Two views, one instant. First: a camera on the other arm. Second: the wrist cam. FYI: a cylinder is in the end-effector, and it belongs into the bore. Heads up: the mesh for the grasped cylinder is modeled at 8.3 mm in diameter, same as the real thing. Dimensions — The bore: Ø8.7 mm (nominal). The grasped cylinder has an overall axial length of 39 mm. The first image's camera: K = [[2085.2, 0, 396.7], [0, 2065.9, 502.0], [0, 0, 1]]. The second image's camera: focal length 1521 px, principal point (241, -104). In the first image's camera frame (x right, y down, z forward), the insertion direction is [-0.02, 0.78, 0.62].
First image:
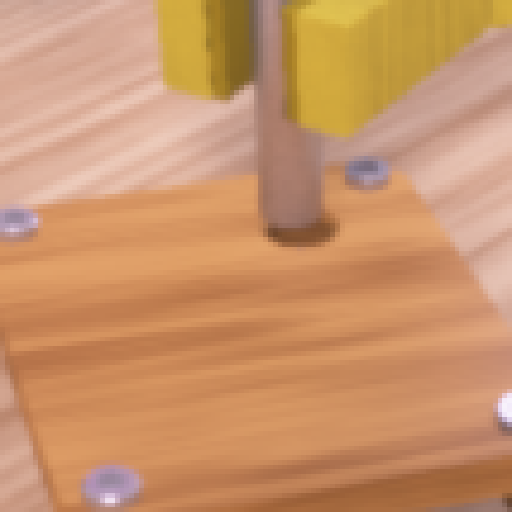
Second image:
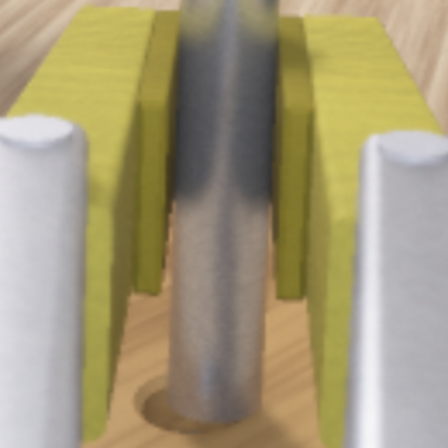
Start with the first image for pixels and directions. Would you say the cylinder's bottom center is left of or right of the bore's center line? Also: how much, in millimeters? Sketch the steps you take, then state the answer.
Bottom at (291, 210), bore at (299, 226)
Gap along the axis ≈ 1.2 mm
Pushed straight in, it lands at (291, 218)
Its miss has a component of 7.7 px left
Scale that way ≈ 7.81 px/mm
Offset = 7.7 / 7.81 = 1.0 mm
=> Left, 1.0 mm

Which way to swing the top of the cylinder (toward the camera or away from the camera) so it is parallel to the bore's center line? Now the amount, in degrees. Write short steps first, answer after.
If it were straight, the cylinder would be seen about 60° from end-on
It's seen about 58° from end-on
Its top leans 60 - 58 = 2° toward the camera, so its bottom points away from the camera
=> Away, 2 degrees

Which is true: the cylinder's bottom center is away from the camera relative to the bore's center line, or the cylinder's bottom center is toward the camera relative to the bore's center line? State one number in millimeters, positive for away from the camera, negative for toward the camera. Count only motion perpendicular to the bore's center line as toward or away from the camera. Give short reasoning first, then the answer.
The first image: bottom at (291, 210), bore at (299, 226)
The second image: bottom at (214, 398), bore at (191, 401)
Let g be the gap along the axis, d the offset away from the first image's camera, and s the offset to the right in the first image
s ≈ -1.0 mm
In the first image it looks 2.1 mm out along the axis: 0.86 g + 0.51 d = 2.1
In the second image it looks 0.3 mm out along the axis: 0.86 g - 0.44 d - 0.26 s = 0.3
Solving: g = 1.2 mm, d = 2.2 mm
=> 2.2

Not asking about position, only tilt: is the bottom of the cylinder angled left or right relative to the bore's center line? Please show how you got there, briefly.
Bottom at (291, 210)
20 mm back along its center line: (285, 71)
If it were straight, that would be at (290, 69)
The difference has a component of 4.9 px left
At about 8.2 px/mm, that's 4.9 / 8.2 = 0.6 mm
Its top leans asin(0.6 / 20) = 2° that way, so its bottom points right
=> Right
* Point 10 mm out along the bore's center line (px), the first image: (299, 158)
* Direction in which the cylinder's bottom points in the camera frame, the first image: [0.00, 0.76, 0.65]
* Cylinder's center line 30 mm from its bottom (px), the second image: (227, 64)
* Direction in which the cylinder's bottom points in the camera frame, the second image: [-0.04, 0.98, 0.17]
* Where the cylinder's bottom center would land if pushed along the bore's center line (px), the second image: (213, 410)
